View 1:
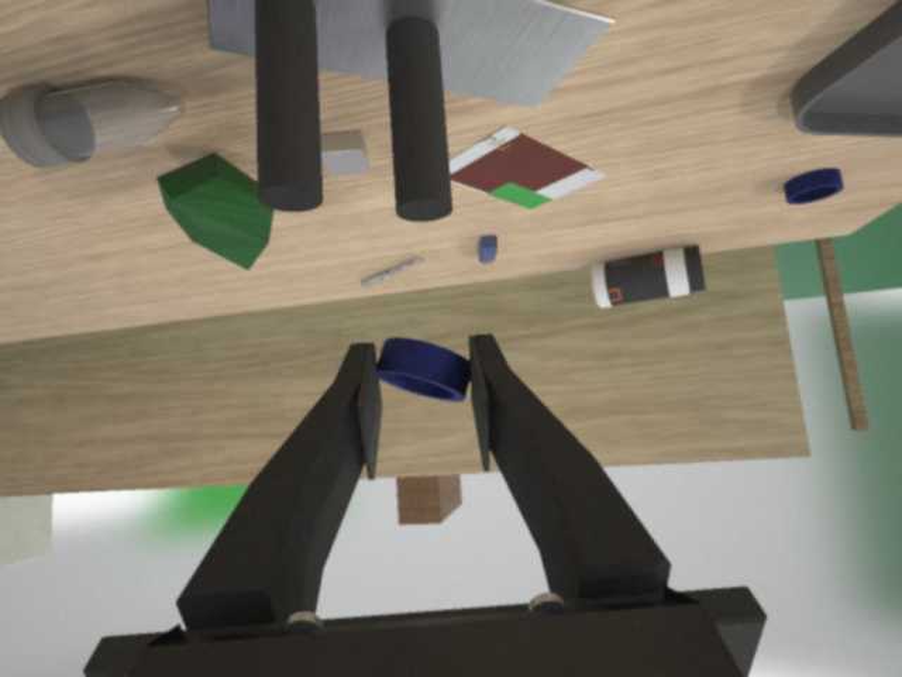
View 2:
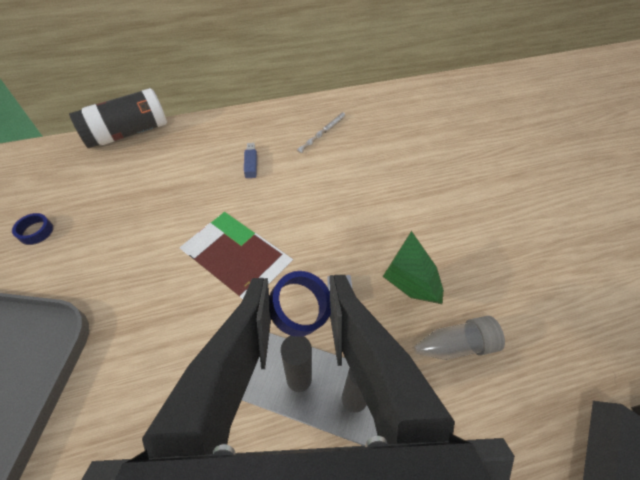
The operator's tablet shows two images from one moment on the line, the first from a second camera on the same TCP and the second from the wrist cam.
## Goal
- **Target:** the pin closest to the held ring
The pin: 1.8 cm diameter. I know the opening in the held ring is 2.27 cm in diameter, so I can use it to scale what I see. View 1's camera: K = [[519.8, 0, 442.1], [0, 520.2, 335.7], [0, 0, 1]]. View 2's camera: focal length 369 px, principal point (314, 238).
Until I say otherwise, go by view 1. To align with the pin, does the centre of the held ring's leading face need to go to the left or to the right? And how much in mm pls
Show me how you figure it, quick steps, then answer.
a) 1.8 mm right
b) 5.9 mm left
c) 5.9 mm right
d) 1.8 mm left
Leading end at (428, 355), pin at (424, 211)
Gap along the axis ≈ 44.7 mm
Pushed straight on, it lands at (419, 218)
Its miss has a component of 5.5 px to the left
Scale that way ≈ 3.14 px/mm
Offset = 5.5 / 3.14 = 1.8 mm
Final answer: a
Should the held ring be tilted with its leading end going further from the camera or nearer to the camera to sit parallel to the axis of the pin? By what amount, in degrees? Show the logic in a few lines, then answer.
If it were straight, the held ring would be seen about 83° from end-on
It's seen about 76° from end-on
Its back end leans 83 - 76 = 7° nearer to the camera, so its leading end points further from the camera
Final answer: nearer, 7 deg
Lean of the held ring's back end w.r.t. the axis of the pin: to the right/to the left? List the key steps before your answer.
Leading end at (428, 355)
10 mm back along its center line: (419, 385)
If it were straight, that would be at (431, 387)
The difference has a component of 11.1 px to the left
At about 3.28 px/mm, that's 11.1 / 3.28 = 3.4 mm
Its back end leans asin(3.4 / 10) = 20° that way, so its leading end points to the right
Final answer: left
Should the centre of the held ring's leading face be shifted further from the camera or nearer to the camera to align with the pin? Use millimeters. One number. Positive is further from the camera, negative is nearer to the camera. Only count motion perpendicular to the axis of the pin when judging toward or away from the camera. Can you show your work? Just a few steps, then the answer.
View 1: leading end at (428, 355), pin at (424, 211)
View 2: leading end at (296, 306), pin at (296, 349)
Let g be the gap along the axis, d the offset away from view 1's camera, and s the offset to the right in view 1
s ≈ -1.7 mm
In view 1 it looks 43.2 mm out along the axis: 0.92 g + 0.39 d = 43.2
In view 2 it looks 19.5 mm out along the axis: 0.33 g + 0.94 d + 0.08 s = 19.5
Solving: g = 44.8 mm, d = 5.2 mm
Final answer: -5.2
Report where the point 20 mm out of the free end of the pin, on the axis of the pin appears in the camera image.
(428, 273)
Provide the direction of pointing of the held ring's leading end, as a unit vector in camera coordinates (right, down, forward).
[0.27, -0.92, 0.29]
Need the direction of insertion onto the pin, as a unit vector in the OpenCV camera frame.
[-0.07, -0.98, 0.16]
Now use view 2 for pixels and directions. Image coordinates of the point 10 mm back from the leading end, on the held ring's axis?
(303, 300)
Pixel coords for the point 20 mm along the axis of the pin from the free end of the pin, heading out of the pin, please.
(294, 336)
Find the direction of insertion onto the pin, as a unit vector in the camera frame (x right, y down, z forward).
[-0.01, 0.58, 0.81]
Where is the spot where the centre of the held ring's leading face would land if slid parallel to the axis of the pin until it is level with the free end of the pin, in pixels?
(299, 340)
